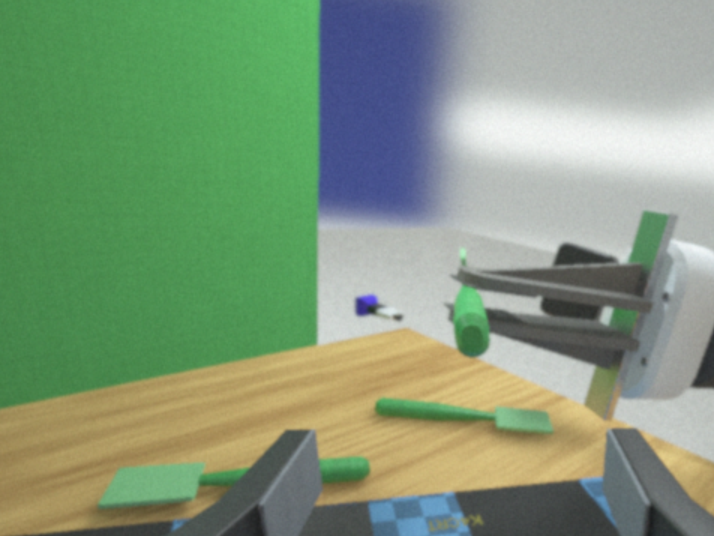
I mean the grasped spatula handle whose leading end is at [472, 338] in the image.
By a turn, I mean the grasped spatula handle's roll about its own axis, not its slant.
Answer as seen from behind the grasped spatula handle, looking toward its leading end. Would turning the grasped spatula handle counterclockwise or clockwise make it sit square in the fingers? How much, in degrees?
Counterclockwise, 20°
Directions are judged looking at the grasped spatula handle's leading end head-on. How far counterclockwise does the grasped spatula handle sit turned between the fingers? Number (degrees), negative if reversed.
20
